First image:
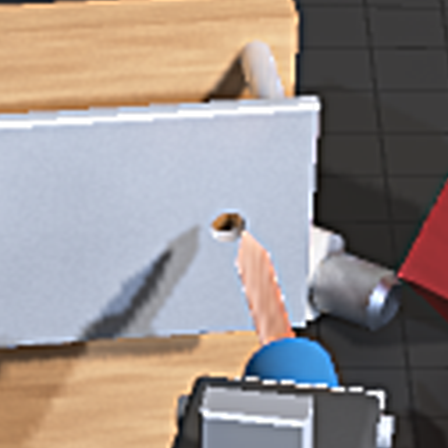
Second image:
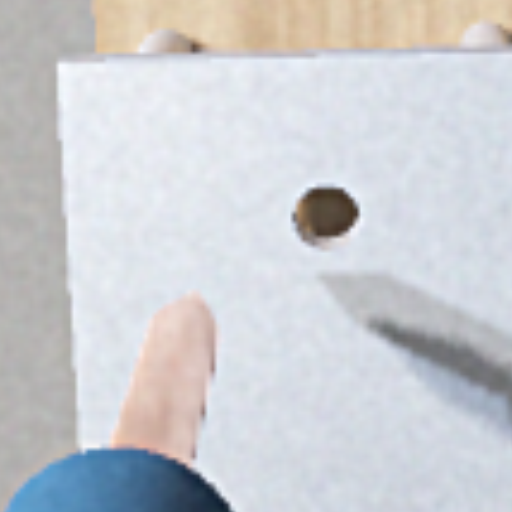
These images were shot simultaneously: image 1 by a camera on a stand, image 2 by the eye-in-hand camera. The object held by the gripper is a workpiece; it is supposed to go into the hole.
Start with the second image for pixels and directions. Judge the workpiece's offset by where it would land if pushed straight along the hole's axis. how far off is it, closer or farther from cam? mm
farther, 2.2 mm
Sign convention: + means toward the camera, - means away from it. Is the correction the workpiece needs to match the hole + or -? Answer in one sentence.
The correction is +.
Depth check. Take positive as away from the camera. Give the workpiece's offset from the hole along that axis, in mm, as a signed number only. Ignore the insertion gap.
+2.2
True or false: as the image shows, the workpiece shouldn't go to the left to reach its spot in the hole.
True
